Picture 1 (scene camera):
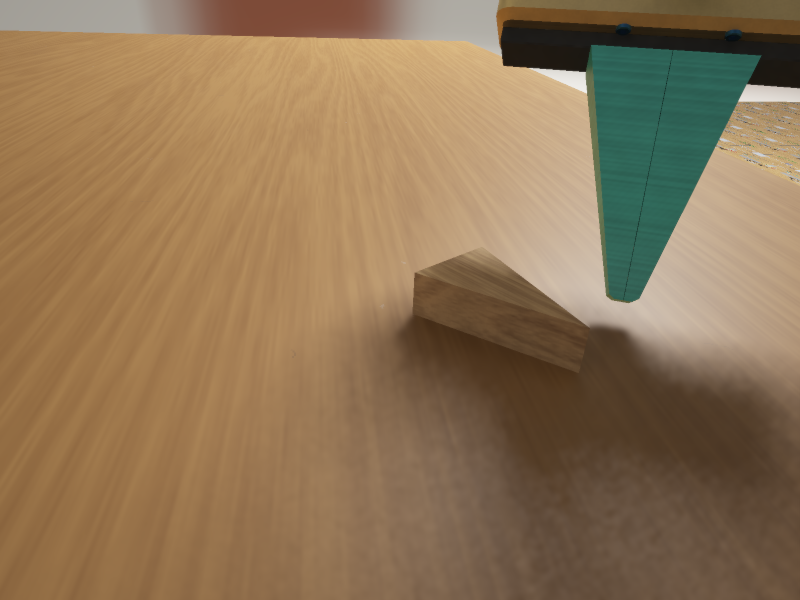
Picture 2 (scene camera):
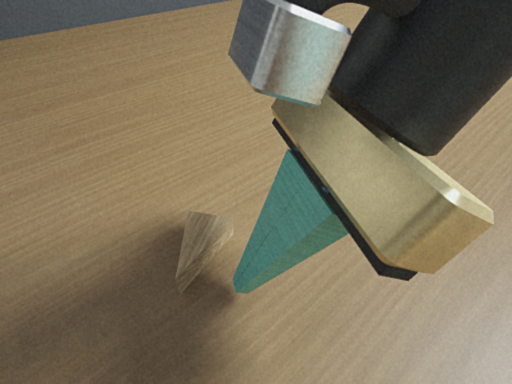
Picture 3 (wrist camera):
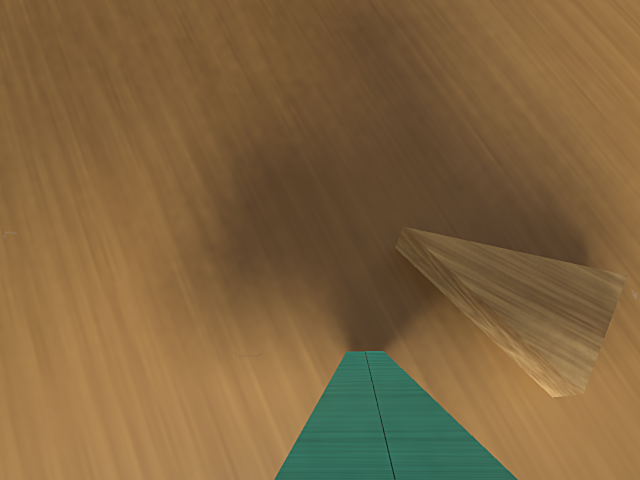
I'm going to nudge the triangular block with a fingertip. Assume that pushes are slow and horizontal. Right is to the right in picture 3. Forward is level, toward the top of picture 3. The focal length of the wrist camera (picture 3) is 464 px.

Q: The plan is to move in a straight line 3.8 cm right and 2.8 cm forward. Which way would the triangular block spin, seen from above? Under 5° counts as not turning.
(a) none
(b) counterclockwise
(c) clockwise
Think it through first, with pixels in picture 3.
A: The push goes from (364, 363) to (493, 261).
In picture 3, it goes mostly right.
The center of mass is at (522, 302).
The push's line passes above the center of mass.
Pushing right, above the center of mass, turns it clockwise.
Answer: c
